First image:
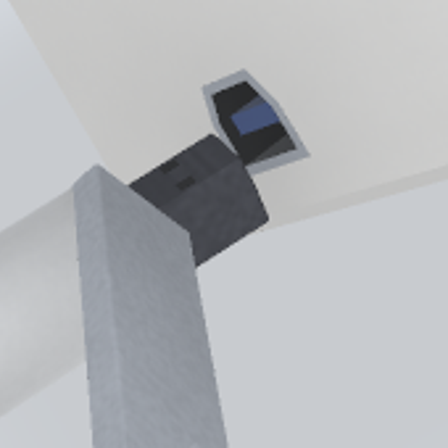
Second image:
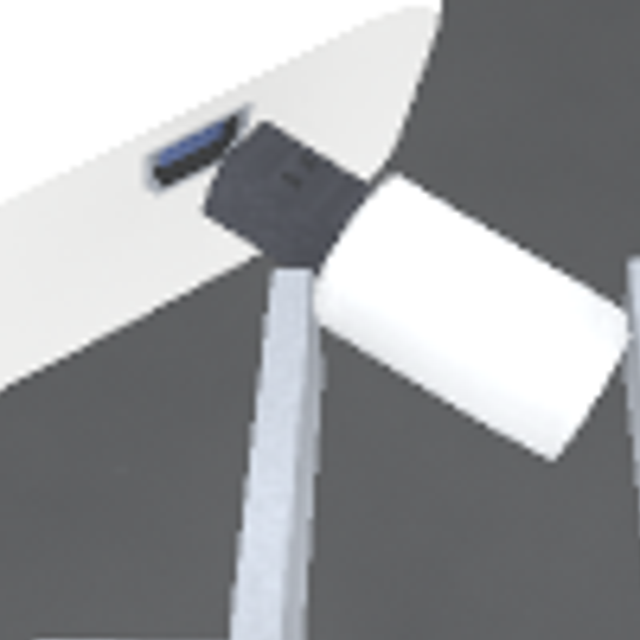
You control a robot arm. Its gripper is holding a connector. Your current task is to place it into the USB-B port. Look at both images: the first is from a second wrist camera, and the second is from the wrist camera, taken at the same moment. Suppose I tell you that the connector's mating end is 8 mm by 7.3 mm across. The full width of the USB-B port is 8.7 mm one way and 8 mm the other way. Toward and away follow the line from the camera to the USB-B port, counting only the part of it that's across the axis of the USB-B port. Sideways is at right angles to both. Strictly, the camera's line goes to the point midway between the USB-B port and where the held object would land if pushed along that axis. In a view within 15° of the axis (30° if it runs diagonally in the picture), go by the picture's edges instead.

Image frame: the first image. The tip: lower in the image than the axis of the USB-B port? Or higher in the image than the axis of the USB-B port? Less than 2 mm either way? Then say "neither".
Lower
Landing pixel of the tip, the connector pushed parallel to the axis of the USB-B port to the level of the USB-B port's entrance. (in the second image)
(204, 132)
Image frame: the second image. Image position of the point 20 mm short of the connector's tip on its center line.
(427, 290)
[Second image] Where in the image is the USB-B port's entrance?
(196, 153)
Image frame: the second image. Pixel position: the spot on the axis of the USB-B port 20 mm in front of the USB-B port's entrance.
(321, 334)
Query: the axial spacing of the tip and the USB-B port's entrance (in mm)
3.9
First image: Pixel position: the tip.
(238, 172)
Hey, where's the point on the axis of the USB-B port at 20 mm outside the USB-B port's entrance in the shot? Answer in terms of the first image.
(112, 225)
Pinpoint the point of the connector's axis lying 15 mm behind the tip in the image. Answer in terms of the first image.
(109, 253)
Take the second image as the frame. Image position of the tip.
(228, 168)
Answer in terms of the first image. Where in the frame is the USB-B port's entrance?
(249, 122)
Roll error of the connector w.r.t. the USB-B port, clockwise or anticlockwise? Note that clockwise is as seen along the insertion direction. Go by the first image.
Clockwise
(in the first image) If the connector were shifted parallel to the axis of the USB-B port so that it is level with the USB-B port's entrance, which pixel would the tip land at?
(263, 153)
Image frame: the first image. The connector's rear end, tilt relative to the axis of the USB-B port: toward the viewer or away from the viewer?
Away
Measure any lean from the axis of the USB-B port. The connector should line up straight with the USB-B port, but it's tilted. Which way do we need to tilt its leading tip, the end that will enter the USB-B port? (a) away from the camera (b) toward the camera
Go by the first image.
a
